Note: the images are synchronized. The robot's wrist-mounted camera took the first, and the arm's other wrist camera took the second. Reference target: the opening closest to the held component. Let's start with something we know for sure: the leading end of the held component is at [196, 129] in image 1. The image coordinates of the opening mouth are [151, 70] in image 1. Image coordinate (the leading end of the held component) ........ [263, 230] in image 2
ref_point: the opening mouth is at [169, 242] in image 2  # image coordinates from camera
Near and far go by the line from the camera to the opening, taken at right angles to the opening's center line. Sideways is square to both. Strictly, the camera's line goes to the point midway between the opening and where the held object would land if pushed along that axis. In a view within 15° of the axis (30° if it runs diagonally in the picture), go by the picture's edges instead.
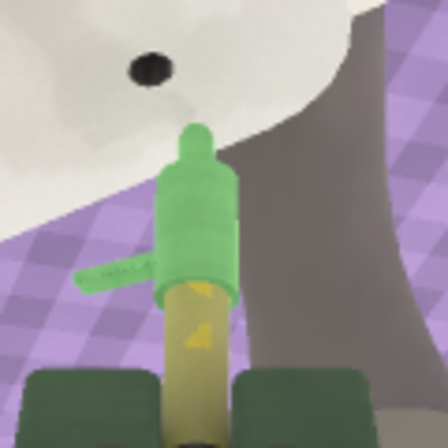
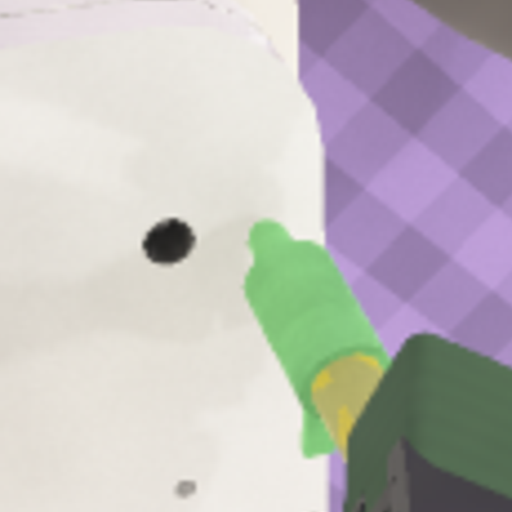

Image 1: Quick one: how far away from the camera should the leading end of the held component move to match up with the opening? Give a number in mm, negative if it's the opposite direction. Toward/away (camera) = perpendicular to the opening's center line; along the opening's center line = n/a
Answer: -7
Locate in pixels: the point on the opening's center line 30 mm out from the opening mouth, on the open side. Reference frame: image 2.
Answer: [272, 451]
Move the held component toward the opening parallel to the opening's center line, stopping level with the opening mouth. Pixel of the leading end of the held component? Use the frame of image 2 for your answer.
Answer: [255, 217]
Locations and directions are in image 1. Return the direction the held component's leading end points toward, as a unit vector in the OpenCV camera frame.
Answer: [0.00, -0.82, 0.58]
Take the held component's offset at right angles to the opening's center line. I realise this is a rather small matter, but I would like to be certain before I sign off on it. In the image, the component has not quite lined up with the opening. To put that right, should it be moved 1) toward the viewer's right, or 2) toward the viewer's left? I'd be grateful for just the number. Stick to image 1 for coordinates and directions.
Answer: 2
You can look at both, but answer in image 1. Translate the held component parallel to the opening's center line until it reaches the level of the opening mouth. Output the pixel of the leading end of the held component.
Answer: [193, 113]
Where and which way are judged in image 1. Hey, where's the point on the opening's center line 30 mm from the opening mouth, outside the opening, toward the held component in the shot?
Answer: [189, 320]
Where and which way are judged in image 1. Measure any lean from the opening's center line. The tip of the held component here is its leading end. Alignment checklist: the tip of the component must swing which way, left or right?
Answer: left
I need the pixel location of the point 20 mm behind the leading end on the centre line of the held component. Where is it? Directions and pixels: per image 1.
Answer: [196, 305]
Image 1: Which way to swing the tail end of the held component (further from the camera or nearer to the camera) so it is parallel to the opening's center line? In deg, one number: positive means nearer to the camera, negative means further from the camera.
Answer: 6
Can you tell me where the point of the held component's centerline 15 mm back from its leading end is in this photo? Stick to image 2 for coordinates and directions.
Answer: [326, 347]
